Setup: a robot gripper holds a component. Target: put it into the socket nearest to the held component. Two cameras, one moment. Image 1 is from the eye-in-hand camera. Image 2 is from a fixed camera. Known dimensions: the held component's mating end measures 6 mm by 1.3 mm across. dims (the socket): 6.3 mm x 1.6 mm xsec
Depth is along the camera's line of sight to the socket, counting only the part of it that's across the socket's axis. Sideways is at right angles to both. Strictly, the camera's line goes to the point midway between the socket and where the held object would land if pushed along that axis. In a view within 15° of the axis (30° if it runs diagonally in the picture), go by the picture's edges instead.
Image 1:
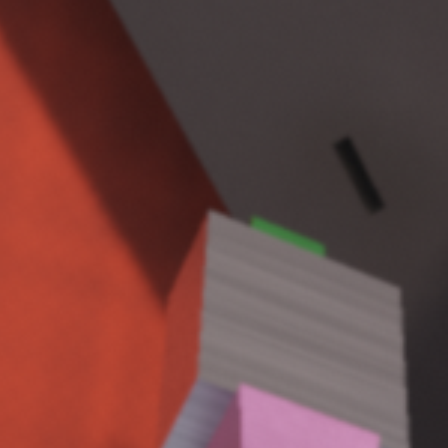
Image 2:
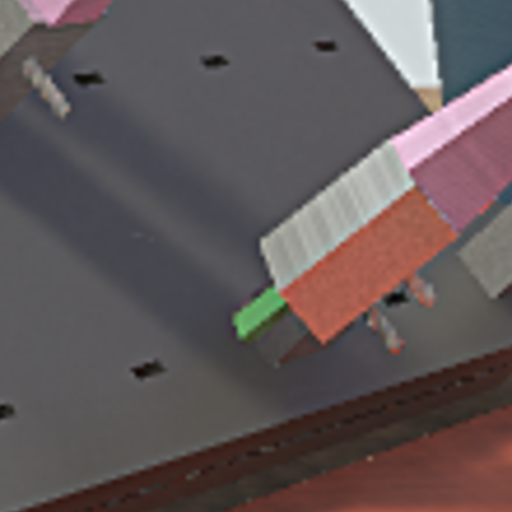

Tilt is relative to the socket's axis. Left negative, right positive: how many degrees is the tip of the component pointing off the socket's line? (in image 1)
-16°
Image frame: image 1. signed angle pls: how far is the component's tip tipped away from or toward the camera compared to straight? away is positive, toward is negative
-10°
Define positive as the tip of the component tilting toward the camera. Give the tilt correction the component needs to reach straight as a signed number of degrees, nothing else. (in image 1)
-10
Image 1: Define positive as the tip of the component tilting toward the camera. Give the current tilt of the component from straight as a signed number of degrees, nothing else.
10
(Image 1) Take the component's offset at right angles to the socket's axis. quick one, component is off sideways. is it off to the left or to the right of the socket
to the left
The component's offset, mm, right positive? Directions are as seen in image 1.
-2 mm
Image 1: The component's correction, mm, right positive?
2 mm
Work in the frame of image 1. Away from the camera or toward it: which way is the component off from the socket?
away
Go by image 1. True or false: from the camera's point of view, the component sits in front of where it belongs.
False
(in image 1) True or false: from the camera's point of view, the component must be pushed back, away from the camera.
False
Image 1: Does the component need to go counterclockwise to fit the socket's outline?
No
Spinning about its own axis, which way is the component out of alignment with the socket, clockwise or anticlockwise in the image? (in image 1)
It's out anticlockwise.
